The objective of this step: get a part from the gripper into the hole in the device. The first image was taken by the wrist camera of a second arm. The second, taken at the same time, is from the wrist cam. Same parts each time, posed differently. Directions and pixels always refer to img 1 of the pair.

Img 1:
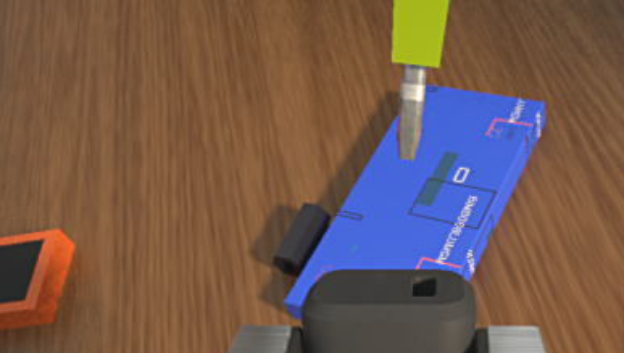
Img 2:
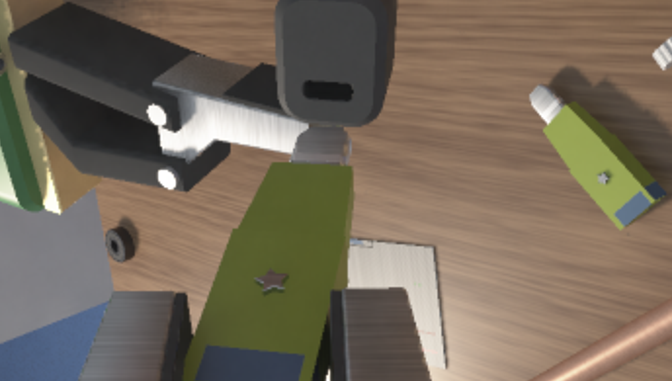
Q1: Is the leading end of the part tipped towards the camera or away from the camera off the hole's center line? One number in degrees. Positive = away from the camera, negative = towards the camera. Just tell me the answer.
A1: 0
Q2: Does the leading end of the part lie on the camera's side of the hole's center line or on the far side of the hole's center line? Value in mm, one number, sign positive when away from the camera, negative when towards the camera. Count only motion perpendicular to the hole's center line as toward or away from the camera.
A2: 3.1
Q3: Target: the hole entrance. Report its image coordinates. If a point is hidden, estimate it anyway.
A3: (423, 286)
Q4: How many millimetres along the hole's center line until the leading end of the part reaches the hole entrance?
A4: 17.6 mm

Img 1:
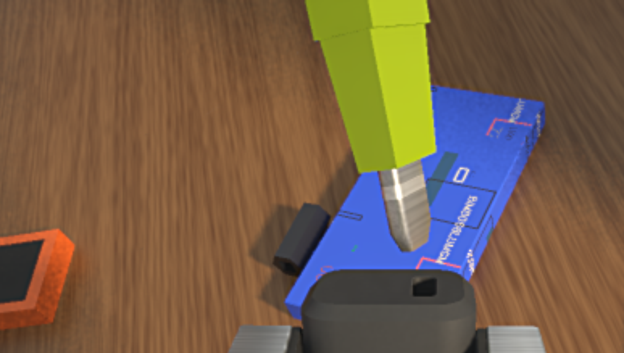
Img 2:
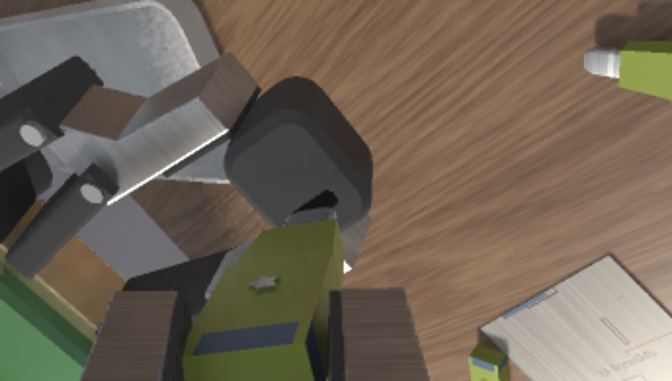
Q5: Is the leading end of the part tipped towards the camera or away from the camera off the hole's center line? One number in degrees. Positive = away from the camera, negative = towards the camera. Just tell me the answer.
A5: -2
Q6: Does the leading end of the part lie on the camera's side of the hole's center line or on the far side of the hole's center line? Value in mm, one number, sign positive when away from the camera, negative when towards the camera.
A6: 1.4
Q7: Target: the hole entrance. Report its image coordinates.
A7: (423, 286)
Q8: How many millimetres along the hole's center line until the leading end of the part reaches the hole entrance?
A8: 5.4 mm

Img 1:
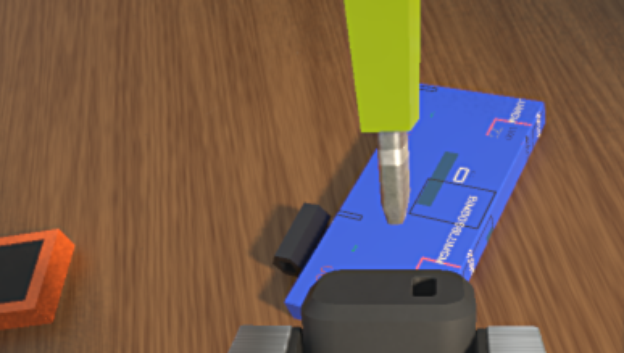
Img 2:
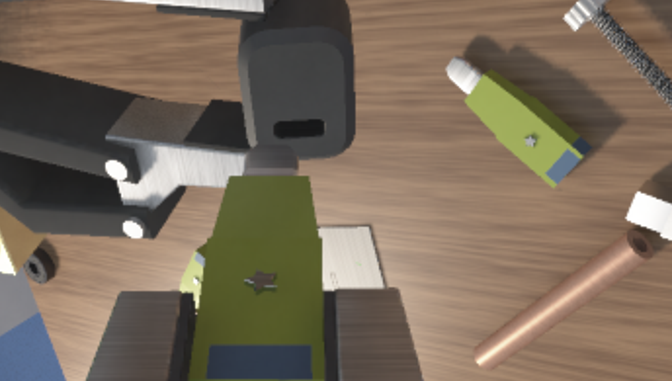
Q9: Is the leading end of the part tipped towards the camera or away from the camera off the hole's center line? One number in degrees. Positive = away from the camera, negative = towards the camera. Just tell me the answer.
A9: 0
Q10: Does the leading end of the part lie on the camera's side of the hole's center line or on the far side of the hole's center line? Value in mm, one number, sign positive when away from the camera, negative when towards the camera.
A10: -4.1
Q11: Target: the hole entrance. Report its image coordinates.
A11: (423, 286)
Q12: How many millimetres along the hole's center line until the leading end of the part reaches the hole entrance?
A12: 10.7 mm

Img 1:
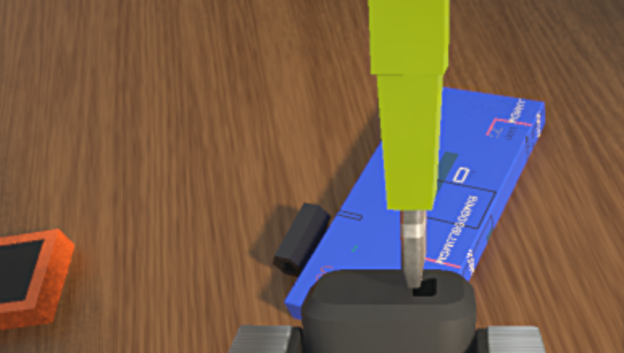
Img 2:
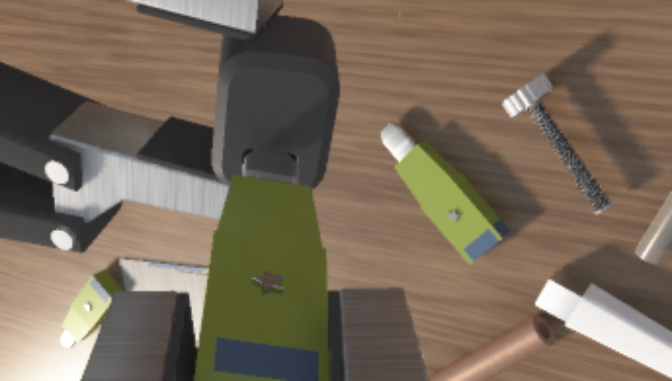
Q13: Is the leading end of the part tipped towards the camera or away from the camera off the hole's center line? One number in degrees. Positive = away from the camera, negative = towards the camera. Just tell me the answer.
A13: 2
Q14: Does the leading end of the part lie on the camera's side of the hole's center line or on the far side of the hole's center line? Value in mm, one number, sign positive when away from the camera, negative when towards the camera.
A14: 0.1
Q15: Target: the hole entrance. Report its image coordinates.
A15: (423, 286)
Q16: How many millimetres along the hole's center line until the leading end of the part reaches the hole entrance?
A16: 0.8 mm
